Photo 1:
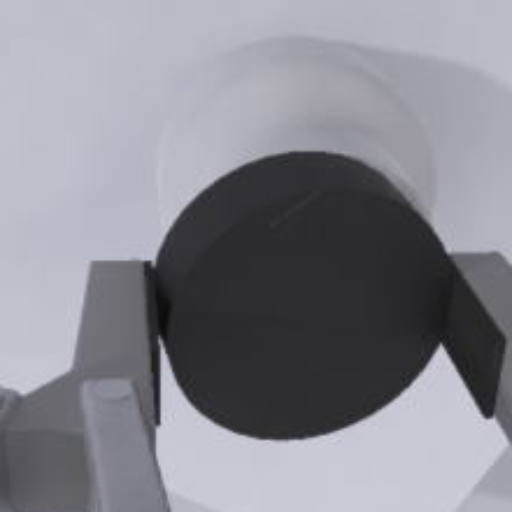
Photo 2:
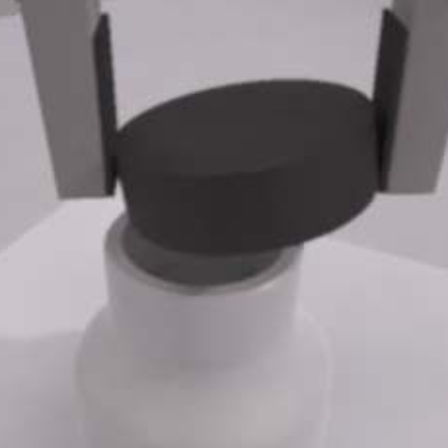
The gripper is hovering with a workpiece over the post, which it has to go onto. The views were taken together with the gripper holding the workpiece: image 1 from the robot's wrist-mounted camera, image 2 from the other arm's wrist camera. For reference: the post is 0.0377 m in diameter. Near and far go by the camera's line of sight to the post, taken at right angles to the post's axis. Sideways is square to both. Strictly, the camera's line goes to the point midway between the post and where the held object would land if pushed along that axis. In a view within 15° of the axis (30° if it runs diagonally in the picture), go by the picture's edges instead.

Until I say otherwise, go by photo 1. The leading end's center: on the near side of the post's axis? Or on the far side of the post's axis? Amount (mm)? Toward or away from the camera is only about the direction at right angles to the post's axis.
near side, 5.0 mm

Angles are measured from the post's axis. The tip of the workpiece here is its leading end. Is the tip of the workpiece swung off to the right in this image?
No.

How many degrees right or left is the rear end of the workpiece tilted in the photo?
6° right.

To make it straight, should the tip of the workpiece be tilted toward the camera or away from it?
The tip should be tilted 9° away from the camera.

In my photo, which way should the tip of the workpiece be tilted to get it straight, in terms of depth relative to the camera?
Away from the camera

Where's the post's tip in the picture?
(325, 262)

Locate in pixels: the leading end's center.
(286, 279)

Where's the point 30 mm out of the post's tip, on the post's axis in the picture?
(361, 346)

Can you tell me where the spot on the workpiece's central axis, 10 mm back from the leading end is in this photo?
(304, 311)

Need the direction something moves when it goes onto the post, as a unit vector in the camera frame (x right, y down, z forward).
[-0.01, -0.46, 0.89]

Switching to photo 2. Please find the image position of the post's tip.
(203, 236)

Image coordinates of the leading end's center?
(250, 192)

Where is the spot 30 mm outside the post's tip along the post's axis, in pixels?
(203, 85)

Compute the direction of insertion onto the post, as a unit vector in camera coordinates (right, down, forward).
[0.00, 0.83, 0.55]

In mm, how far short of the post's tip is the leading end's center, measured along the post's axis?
10.6 mm

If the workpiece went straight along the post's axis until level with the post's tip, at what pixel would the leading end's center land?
(247, 242)

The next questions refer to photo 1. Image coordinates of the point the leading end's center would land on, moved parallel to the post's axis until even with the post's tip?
(277, 252)
